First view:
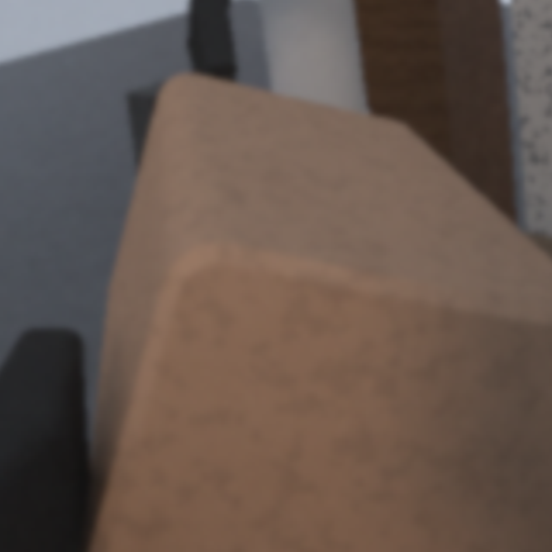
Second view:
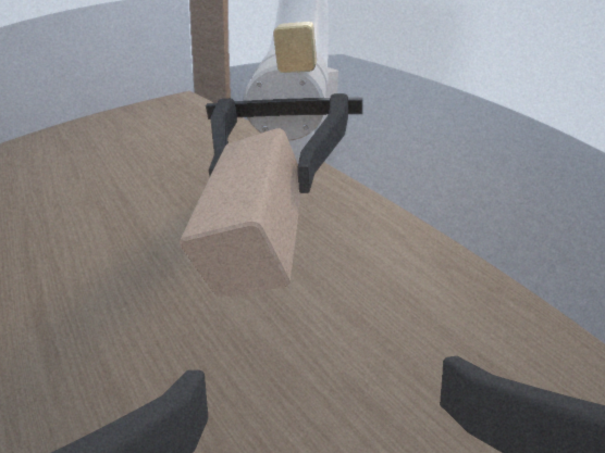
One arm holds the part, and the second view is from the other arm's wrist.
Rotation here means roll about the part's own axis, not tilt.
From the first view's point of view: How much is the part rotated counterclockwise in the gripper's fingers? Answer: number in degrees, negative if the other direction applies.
-16
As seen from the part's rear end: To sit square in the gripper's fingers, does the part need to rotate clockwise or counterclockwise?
counterclockwise
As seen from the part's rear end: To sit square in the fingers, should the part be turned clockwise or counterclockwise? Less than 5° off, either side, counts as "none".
counterclockwise
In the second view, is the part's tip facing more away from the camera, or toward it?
toward
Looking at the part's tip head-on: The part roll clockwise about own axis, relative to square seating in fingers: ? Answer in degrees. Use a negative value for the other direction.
-16
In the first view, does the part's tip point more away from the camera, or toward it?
away
